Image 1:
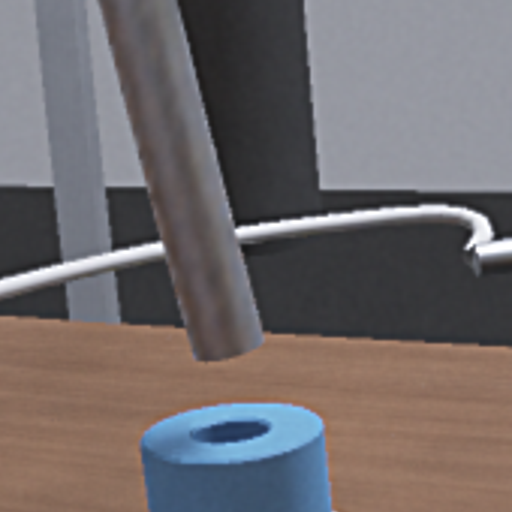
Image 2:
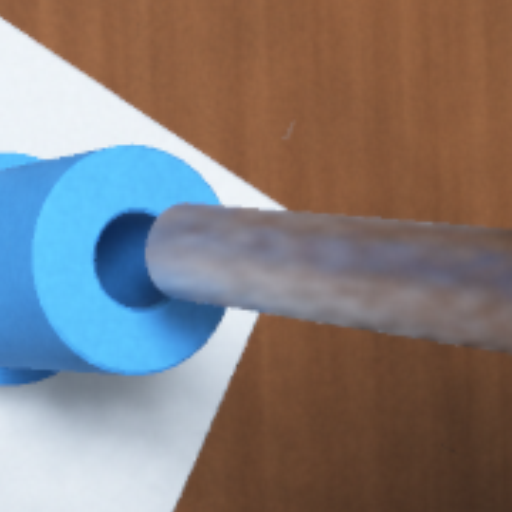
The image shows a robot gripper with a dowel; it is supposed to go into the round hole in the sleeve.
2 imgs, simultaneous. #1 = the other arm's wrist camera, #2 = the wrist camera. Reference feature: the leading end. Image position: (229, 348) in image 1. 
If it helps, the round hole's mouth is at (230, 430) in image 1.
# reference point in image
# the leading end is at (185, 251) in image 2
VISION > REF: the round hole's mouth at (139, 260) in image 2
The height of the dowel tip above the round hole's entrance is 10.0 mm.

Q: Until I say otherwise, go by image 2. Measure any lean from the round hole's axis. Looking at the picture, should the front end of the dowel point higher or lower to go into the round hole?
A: lower

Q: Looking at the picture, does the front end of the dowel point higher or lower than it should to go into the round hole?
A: higher

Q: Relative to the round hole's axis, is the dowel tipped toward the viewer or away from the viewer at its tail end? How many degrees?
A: 6° away

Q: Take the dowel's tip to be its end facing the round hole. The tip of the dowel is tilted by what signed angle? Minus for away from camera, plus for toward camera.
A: +6°

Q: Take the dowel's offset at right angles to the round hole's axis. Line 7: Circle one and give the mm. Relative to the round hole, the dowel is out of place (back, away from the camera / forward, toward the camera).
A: Forward, toward the camera, 0.8 mm

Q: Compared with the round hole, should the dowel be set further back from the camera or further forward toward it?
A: Further back
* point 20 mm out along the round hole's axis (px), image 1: (213, 266)
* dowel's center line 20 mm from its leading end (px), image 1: (185, 186)
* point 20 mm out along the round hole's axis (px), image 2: (253, 252)
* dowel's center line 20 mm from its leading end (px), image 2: (335, 269)
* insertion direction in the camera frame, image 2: [-0.54, -0.02, 0.84]
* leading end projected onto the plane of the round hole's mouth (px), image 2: (132, 255)
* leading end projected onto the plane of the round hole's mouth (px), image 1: (237, 428)
